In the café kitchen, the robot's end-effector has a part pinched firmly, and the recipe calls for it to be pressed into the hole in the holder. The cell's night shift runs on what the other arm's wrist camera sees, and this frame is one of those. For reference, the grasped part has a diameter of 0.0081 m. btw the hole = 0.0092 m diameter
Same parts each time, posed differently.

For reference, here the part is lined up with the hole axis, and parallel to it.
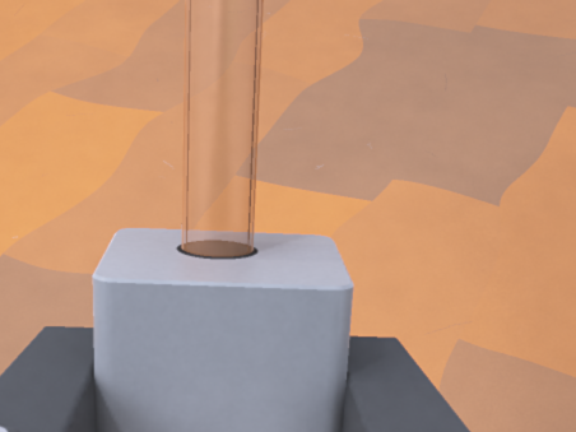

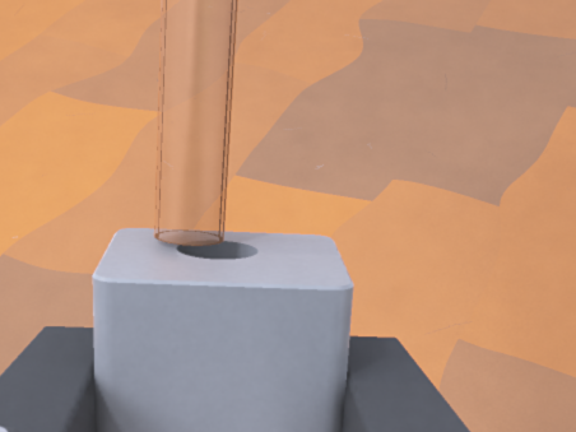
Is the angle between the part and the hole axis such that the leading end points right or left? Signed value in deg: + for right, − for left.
-1.6
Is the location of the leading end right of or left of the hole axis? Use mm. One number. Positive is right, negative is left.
-3.3
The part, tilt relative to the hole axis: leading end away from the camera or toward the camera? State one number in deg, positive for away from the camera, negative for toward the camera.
-0.3
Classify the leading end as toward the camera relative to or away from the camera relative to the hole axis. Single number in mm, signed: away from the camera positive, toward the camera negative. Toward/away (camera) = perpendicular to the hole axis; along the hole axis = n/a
2.7
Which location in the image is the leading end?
[189, 237]

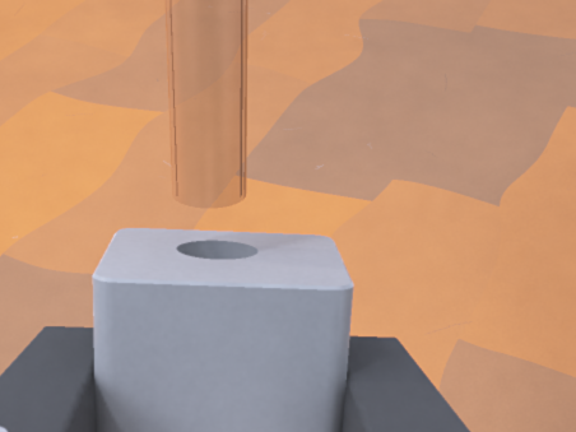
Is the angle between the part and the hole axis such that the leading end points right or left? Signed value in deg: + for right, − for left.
2.0
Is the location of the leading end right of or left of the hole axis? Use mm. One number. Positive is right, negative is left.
-1.1
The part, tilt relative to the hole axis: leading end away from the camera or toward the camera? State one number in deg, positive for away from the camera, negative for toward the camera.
12.6
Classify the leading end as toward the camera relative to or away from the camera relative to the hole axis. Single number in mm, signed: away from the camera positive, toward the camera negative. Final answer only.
-1.5
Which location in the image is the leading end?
[209, 193]

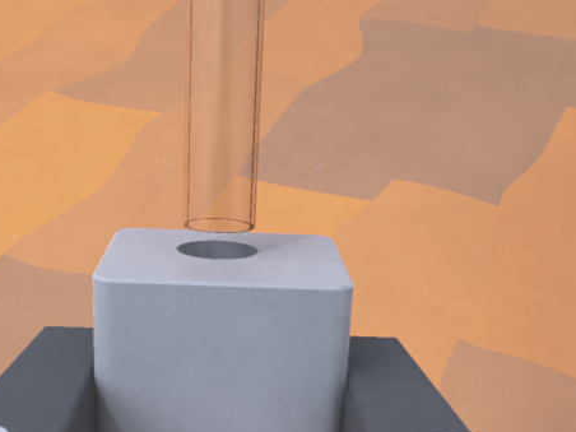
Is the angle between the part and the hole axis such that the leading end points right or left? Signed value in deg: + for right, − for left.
-0.1
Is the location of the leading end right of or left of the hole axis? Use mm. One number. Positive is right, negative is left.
0.1
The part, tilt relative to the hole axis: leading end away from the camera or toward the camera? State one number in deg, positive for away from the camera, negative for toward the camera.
-0.1
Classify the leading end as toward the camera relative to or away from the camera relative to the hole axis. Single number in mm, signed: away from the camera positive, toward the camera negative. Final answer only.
-0.5
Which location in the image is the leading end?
[219, 225]
